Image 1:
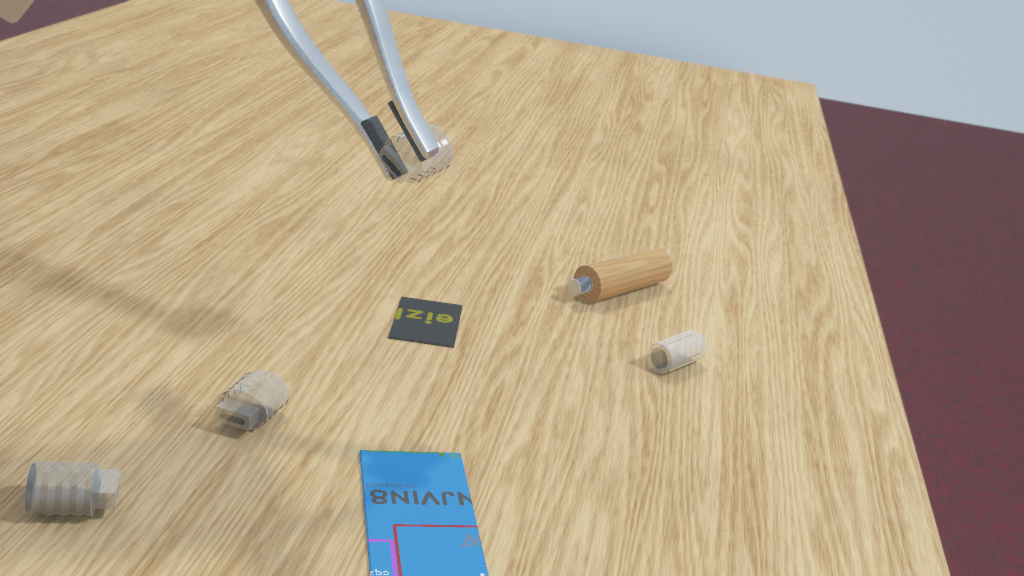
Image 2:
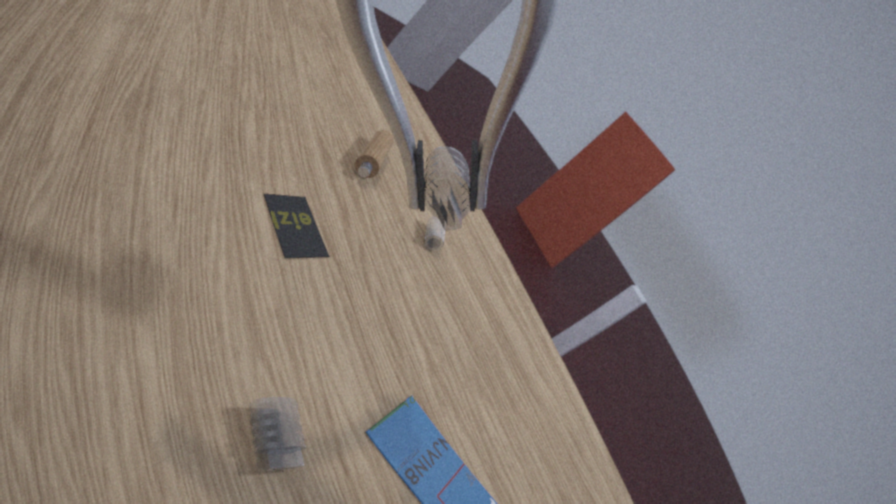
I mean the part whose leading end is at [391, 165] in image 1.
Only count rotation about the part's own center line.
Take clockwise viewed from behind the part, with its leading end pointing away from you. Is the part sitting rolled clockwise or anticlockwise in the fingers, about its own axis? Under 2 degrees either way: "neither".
clockwise

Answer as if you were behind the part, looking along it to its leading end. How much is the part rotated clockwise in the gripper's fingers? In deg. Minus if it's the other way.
18

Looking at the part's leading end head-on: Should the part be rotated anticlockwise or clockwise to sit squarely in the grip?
clockwise
